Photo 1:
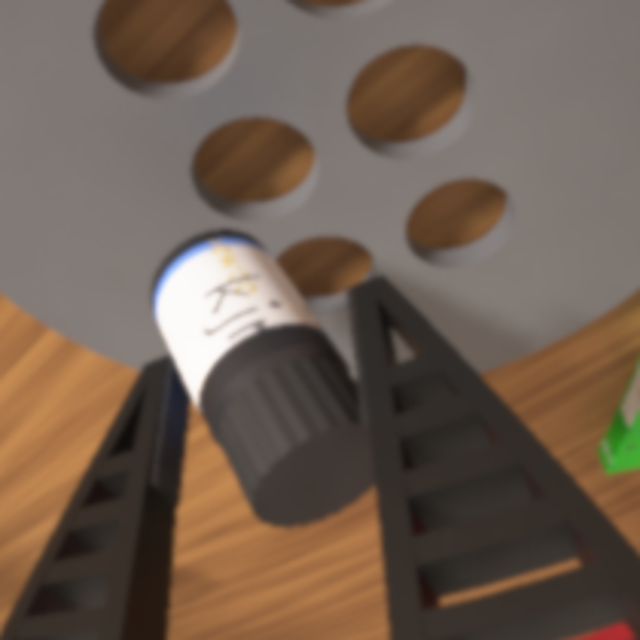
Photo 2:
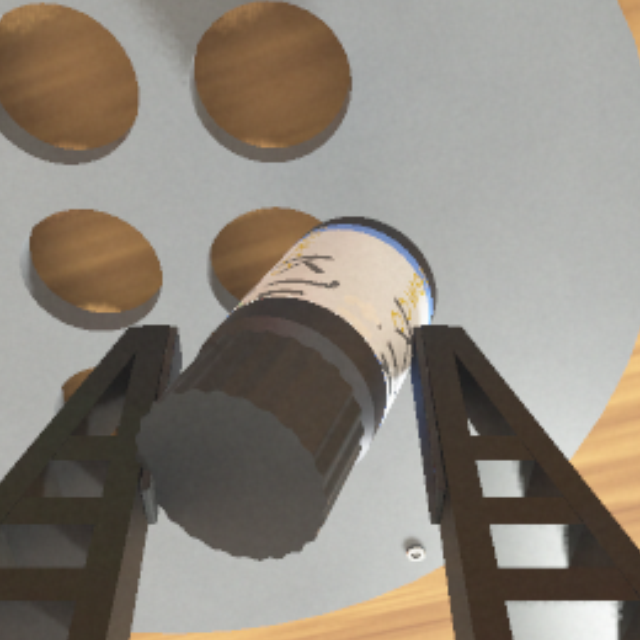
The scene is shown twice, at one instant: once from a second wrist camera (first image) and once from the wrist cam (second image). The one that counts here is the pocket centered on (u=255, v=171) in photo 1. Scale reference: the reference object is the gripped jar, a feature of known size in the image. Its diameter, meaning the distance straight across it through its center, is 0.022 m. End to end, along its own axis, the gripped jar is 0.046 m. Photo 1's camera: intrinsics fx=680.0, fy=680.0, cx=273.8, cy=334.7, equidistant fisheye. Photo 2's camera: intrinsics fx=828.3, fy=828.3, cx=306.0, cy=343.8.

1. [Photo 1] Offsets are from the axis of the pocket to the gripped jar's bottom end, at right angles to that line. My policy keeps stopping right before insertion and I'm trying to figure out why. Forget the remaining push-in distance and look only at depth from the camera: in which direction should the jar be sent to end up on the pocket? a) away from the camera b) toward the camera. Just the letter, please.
b
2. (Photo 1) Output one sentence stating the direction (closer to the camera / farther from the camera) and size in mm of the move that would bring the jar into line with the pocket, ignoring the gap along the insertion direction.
Move it 12 mm closer to the camera.
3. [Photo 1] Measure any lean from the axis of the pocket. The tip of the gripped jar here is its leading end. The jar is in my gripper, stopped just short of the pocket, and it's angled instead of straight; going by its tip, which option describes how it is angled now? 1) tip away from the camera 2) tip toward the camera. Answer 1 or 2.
1
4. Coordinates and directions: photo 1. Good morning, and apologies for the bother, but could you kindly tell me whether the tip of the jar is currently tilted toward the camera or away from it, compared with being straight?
Away
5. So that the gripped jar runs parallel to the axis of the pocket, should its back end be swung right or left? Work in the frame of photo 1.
Left
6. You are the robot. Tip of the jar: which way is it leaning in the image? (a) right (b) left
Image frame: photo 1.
b
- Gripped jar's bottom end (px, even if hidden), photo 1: x=208, y=277
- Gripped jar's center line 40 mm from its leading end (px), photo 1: x=306, y=445
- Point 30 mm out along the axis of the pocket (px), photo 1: x=261, y=288
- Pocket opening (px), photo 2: x=277, y=271
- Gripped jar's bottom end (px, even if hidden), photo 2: x=364, y=283
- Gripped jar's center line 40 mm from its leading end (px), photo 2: x=252, y=444
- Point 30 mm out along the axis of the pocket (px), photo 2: x=270, y=385
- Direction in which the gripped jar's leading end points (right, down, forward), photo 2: [0.35, -0.48, 0.81]
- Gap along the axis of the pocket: 15 mm
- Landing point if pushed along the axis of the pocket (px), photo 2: x=358, y=235
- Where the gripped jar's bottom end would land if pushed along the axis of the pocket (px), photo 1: x=209, y=224
